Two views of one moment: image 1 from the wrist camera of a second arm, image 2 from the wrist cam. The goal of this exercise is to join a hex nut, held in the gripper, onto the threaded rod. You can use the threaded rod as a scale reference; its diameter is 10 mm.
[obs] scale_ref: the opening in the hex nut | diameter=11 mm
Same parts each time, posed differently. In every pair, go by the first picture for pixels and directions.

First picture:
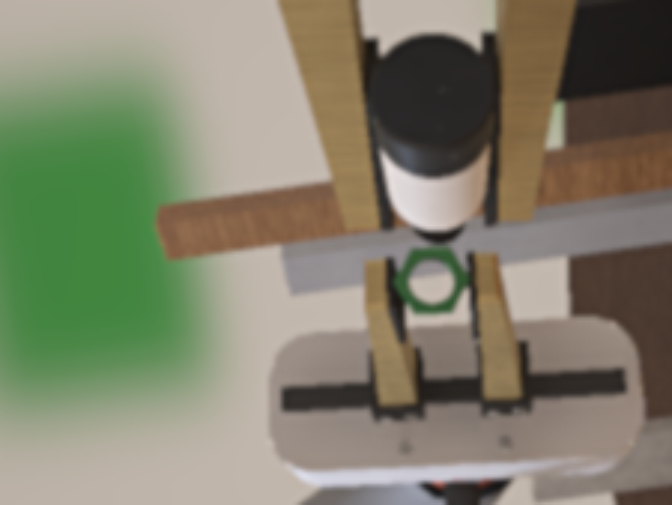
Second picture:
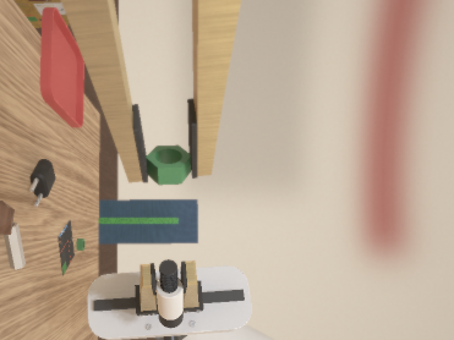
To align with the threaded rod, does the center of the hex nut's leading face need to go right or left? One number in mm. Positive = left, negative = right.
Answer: -2.2
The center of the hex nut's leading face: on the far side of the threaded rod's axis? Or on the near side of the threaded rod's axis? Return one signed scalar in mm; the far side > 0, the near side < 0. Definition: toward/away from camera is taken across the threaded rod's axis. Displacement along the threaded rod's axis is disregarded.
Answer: 3.4
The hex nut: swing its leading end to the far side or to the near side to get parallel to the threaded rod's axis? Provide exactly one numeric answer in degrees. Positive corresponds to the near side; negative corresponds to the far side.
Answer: -8
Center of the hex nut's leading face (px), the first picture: (432, 280)

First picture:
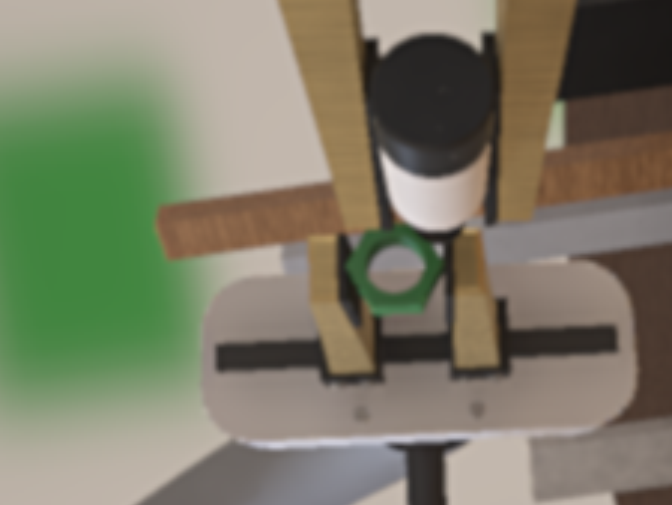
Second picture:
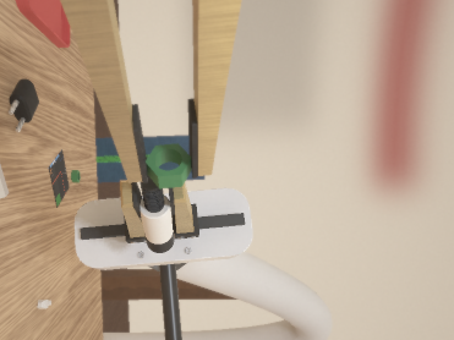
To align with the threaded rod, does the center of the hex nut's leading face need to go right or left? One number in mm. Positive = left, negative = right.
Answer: -9.0
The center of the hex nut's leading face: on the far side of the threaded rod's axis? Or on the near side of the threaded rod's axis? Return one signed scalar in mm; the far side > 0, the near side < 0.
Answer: -4.1
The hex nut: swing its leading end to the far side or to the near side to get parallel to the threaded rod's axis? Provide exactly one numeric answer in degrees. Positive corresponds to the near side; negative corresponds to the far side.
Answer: 0
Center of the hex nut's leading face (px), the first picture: (394, 263)

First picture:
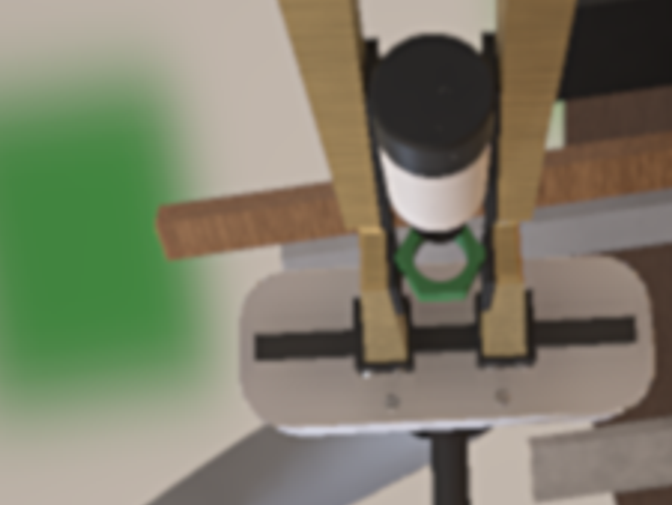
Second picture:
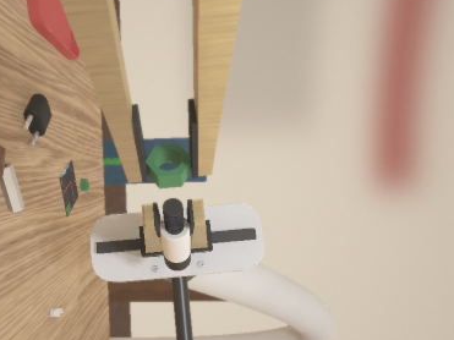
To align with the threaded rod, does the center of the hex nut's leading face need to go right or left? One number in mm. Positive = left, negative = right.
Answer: 0.0
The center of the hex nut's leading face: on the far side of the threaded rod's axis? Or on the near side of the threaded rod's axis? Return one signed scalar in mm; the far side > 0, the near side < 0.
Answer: 0.0
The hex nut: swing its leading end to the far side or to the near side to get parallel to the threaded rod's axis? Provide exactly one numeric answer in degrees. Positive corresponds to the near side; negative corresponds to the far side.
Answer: 0
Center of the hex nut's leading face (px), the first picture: (440, 254)

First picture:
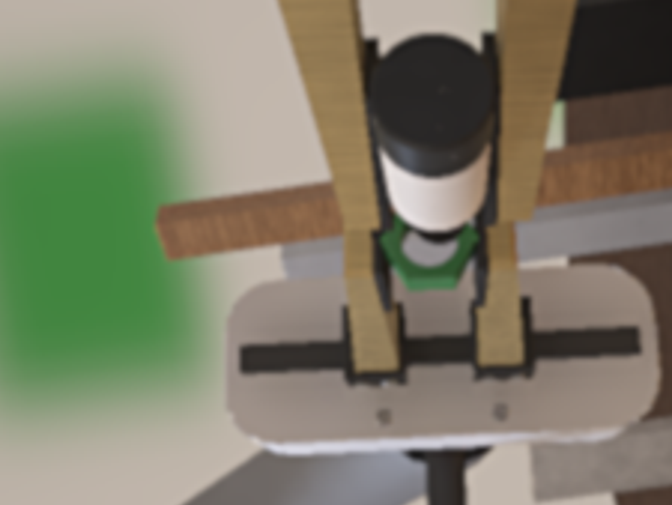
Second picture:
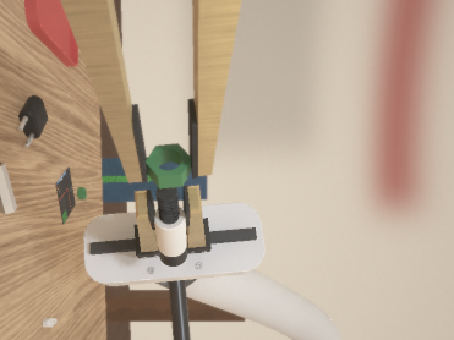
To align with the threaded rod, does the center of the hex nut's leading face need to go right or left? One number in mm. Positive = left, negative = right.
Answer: -1.9
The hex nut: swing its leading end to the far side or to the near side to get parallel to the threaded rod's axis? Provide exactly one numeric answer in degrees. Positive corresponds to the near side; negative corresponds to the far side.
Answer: 3
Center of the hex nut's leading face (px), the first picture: (429, 237)

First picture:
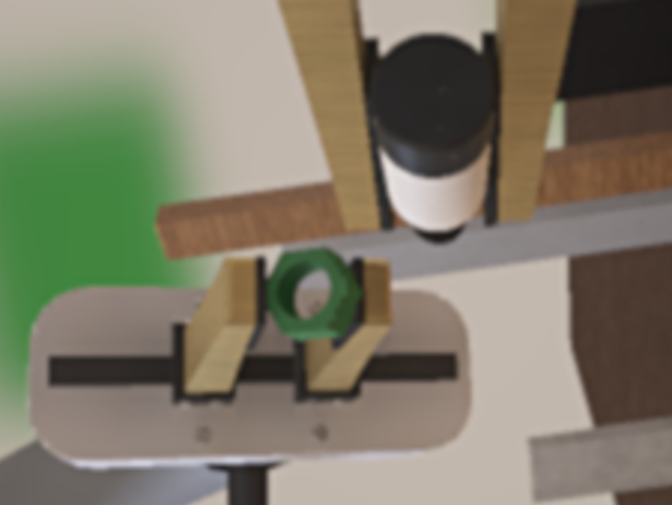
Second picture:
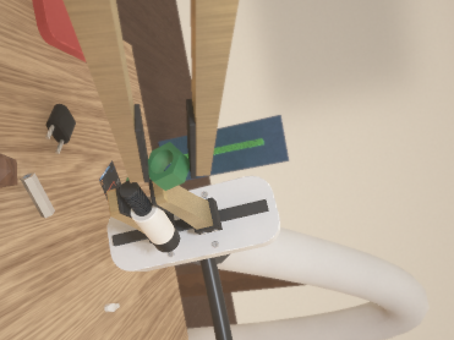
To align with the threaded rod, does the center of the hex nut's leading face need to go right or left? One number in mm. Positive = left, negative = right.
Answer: -27.6
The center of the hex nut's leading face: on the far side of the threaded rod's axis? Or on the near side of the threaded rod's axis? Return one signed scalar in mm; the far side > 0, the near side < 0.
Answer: -0.9
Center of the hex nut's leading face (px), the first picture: (303, 290)
